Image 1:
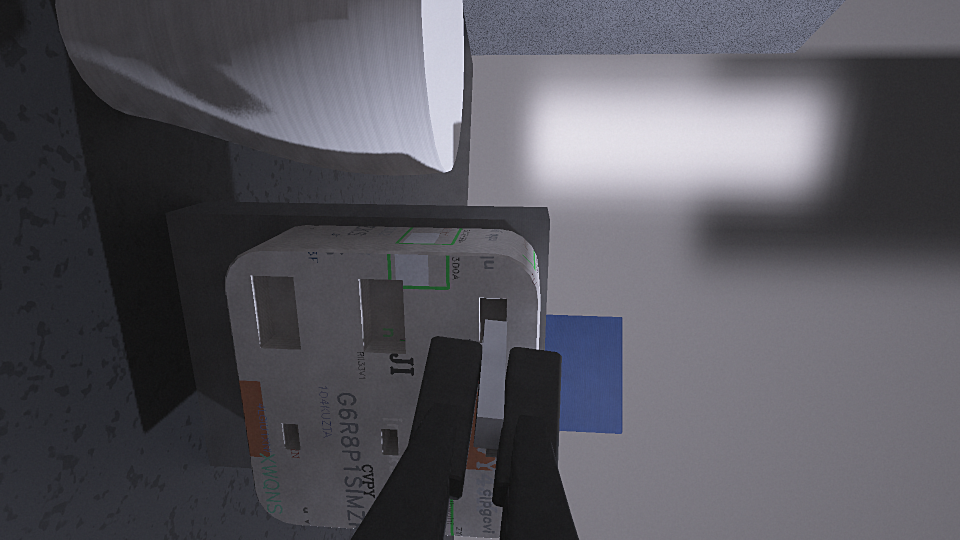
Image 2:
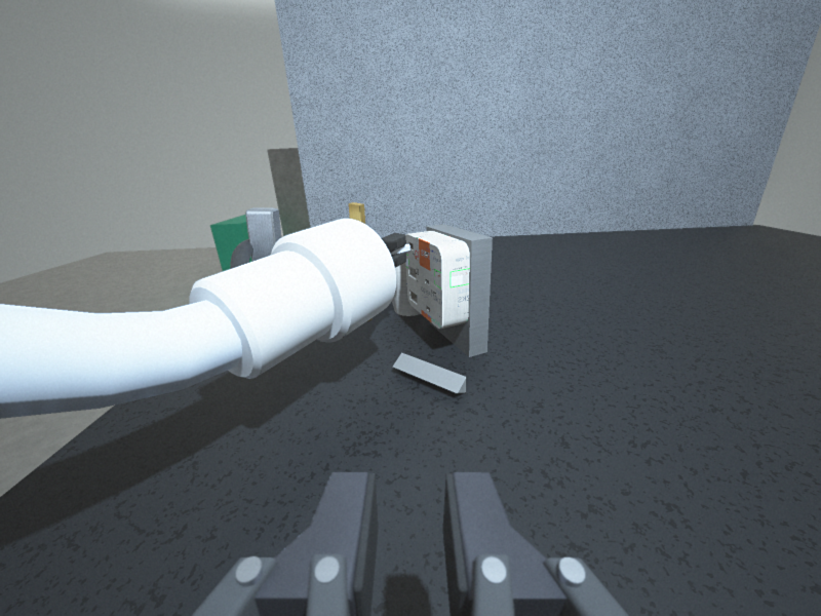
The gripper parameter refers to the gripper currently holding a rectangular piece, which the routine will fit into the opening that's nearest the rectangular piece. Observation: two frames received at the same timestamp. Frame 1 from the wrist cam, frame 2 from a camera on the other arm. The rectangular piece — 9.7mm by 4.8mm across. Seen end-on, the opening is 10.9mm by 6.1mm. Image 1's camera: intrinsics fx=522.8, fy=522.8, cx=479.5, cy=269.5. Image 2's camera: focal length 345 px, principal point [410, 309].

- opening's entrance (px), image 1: [492, 321]
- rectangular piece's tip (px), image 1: [494, 336]
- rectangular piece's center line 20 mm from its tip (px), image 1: [489, 411]
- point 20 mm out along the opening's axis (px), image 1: [486, 360]
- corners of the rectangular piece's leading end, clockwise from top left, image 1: [485, 319], [507, 321], [502, 352], [481, 349]
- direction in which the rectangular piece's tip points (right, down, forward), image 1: [0.07, -0.62, 0.78]
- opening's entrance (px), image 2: [410, 246]
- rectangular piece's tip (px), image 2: [406, 246]
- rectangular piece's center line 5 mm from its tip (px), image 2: [402, 247]
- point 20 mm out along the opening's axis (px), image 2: [391, 249]
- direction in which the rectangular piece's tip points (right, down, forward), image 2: [0.71, -0.29, 0.64]
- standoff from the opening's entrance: 5 mm
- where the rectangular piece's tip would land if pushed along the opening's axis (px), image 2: [411, 245]
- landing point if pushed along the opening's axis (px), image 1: [495, 326]
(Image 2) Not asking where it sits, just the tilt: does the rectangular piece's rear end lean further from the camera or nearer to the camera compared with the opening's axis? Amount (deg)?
nearer, 21.2 degrees
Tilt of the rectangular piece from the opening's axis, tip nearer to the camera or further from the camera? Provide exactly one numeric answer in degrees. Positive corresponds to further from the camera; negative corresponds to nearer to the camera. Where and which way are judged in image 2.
21.2
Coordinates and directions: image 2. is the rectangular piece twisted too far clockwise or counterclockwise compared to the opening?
clockwise
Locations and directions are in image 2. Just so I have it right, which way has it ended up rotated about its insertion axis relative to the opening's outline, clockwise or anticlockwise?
Clockwise
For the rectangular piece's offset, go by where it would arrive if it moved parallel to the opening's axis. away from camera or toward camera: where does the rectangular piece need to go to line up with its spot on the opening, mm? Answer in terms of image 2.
away from camera, 1 mm
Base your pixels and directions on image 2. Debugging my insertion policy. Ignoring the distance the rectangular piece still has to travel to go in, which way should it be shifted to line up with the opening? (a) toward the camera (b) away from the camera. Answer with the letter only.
b
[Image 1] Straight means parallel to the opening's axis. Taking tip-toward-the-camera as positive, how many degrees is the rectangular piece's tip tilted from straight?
21.3 degrees
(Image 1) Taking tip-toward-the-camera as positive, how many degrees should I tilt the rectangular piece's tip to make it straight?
-21.3 degrees
